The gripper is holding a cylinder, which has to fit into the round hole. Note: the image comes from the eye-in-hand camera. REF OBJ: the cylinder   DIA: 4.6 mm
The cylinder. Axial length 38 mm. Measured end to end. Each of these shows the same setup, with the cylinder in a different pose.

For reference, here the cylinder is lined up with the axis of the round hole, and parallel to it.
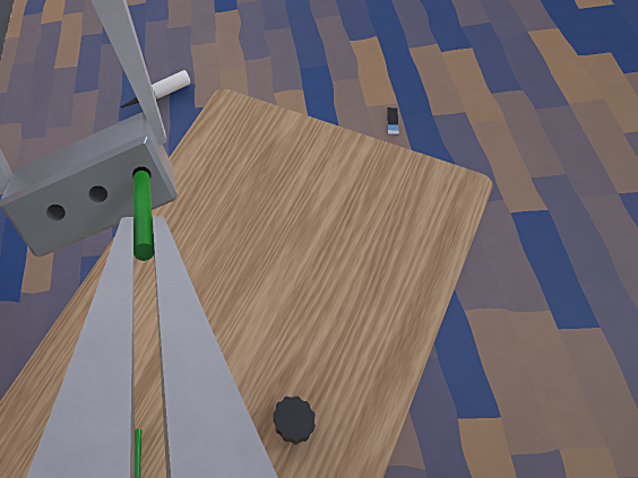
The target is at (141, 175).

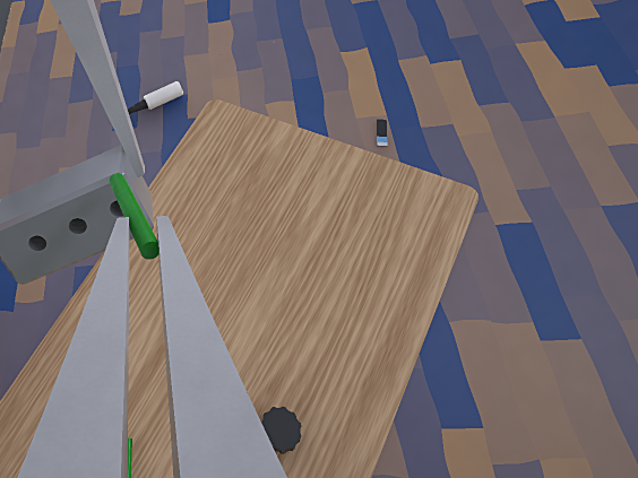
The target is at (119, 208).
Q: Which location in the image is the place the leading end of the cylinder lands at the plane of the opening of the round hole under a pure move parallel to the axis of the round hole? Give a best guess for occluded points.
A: (117, 173)

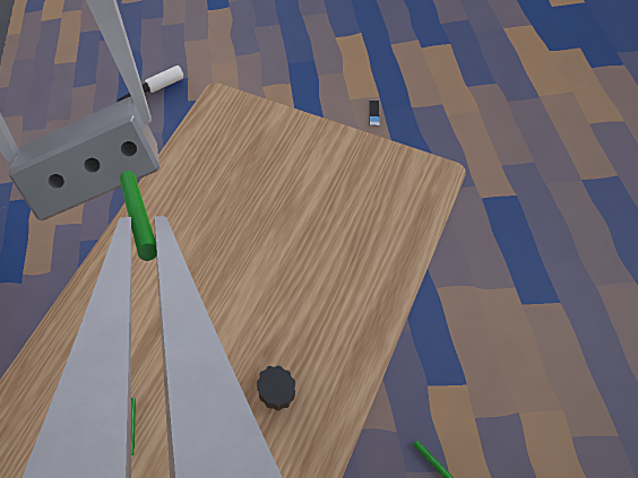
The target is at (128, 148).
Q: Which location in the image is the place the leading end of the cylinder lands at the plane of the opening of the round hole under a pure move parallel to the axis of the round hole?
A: (128, 139)

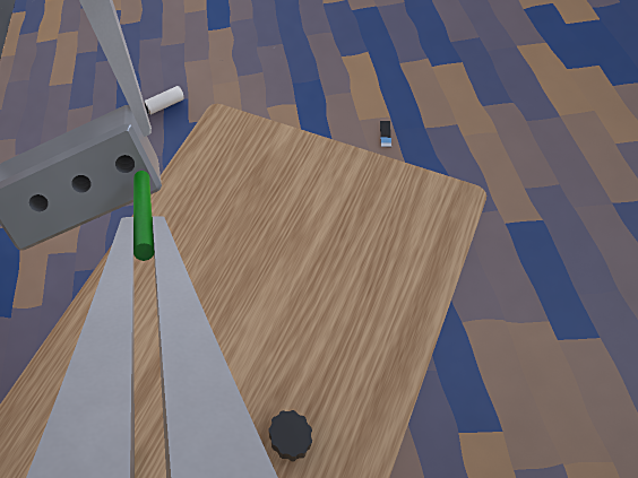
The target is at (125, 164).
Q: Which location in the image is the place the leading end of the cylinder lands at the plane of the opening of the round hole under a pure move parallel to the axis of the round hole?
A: (141, 175)
